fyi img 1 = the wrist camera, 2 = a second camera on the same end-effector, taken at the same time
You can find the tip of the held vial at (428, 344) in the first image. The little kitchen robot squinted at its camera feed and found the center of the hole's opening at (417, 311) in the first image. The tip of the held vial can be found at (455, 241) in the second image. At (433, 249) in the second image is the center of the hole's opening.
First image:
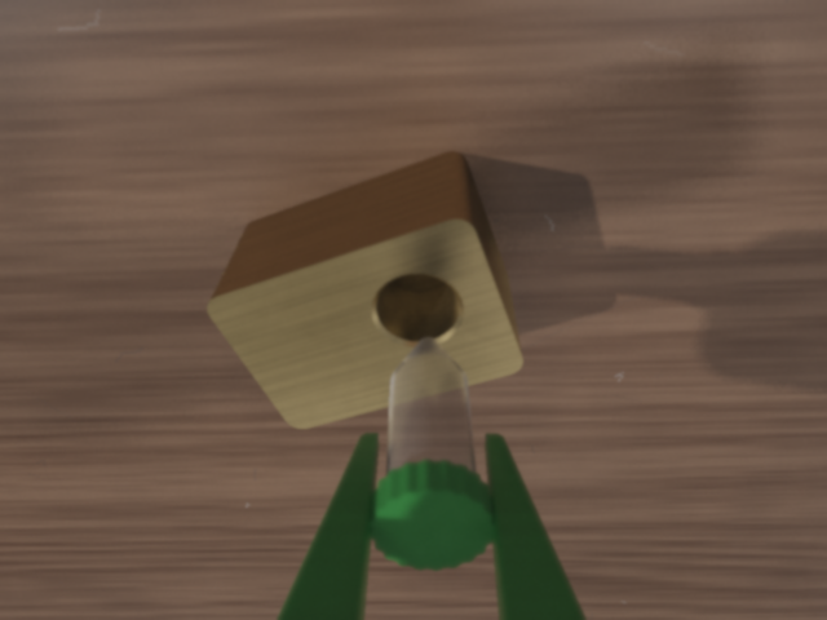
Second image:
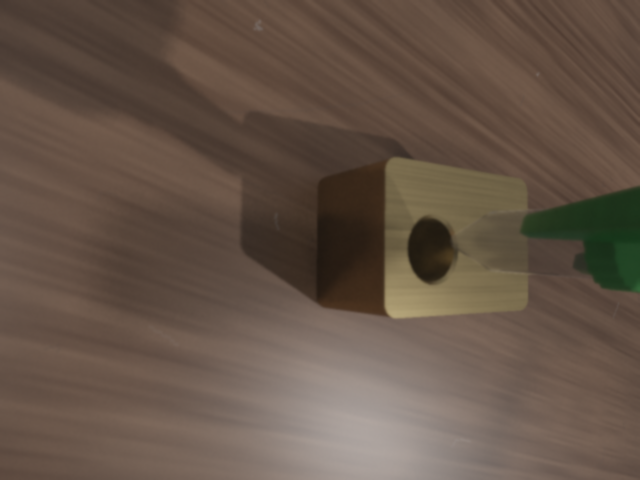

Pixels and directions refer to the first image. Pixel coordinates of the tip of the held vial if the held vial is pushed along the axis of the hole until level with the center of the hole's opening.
(428, 316)
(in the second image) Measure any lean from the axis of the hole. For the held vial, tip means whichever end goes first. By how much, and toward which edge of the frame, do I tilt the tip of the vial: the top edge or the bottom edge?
2.7° toward the bottom edge
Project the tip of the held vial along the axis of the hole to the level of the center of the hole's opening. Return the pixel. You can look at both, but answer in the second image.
(429, 242)
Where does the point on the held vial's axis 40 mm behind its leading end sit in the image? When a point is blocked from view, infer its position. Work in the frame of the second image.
(597, 242)
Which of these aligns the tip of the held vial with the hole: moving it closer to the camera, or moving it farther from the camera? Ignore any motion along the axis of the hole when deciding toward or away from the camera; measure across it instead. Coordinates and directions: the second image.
farther
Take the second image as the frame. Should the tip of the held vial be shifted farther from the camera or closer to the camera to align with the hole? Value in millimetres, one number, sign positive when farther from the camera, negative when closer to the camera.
2
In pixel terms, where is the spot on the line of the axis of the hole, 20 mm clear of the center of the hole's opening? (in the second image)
(489, 247)
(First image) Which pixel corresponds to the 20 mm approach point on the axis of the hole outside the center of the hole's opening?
(415, 370)
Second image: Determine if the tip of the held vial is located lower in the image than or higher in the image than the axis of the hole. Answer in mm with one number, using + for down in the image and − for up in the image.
-2
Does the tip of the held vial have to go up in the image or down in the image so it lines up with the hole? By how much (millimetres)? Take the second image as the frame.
down, 2 mm
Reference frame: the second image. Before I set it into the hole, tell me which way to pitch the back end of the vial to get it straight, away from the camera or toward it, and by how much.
Away from the camera by 2.4°
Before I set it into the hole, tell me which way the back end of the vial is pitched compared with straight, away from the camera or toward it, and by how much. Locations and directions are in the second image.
Toward the camera by 2.4°
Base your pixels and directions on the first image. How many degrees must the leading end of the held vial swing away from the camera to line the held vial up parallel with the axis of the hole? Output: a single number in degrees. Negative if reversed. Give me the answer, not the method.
-3.5
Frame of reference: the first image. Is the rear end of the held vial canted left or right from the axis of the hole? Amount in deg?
right, 1.0°
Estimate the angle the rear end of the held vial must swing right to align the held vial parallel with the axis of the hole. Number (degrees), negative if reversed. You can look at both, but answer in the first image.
-1.0
